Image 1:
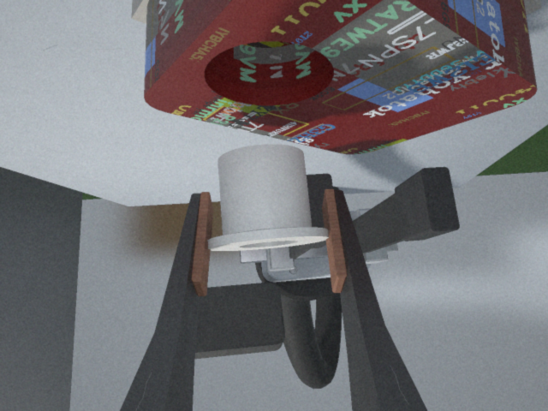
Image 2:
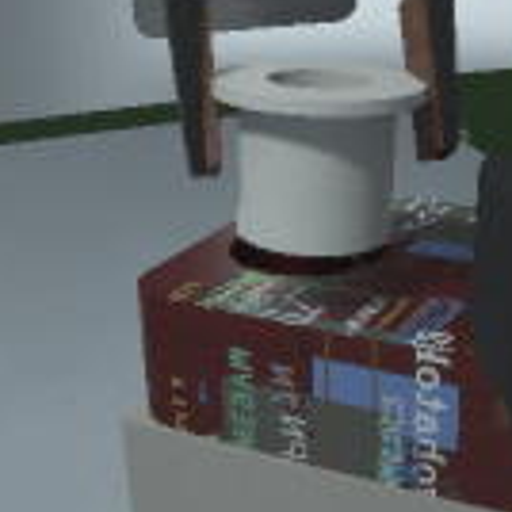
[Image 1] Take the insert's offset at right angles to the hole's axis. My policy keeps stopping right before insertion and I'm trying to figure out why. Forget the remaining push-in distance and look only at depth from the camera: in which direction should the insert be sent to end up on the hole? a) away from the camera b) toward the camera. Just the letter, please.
b
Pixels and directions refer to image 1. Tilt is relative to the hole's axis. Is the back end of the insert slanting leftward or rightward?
It slants rightward.
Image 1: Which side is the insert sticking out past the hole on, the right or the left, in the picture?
left
